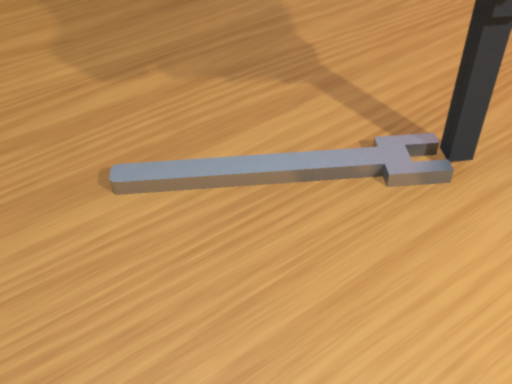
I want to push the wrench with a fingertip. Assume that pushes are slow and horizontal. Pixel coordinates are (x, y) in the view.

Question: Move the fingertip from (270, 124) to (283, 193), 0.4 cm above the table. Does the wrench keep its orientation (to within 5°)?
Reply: No
